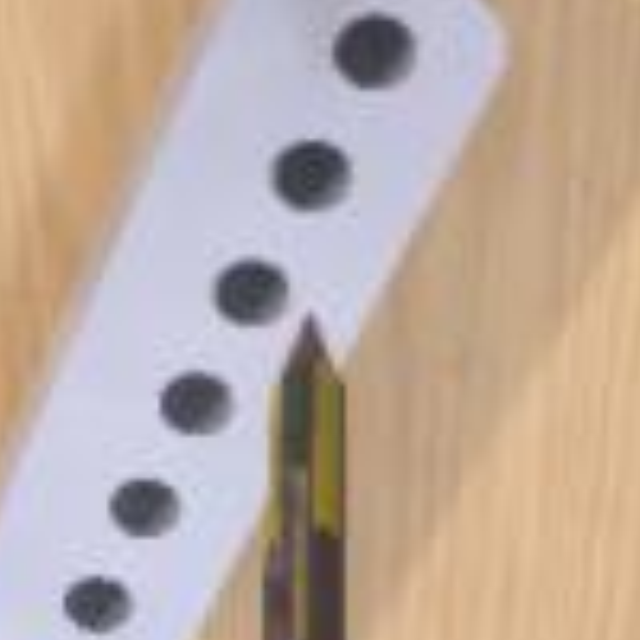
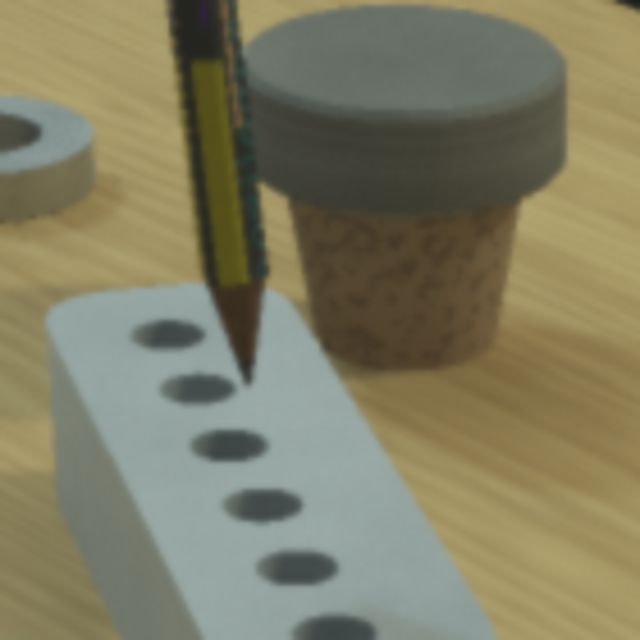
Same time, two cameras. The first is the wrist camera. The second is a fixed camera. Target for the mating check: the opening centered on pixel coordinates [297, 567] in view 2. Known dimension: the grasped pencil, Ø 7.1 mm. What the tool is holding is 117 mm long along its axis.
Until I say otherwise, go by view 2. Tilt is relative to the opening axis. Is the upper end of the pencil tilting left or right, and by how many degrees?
Left, 5 degrees
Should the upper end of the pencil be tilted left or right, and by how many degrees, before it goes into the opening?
Right, 5 degrees
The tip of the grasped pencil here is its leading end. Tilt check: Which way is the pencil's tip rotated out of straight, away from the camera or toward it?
The tip is rotated 10° toward the camera.
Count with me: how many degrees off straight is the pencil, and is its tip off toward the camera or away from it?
10 degrees, toward the camera.
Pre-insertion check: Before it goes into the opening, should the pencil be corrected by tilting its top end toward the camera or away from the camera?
Its top end should be tilted 10° toward the camera.
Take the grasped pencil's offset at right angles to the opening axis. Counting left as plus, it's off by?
4 mm
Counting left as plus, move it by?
-4 mm
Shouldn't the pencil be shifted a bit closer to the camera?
Yes
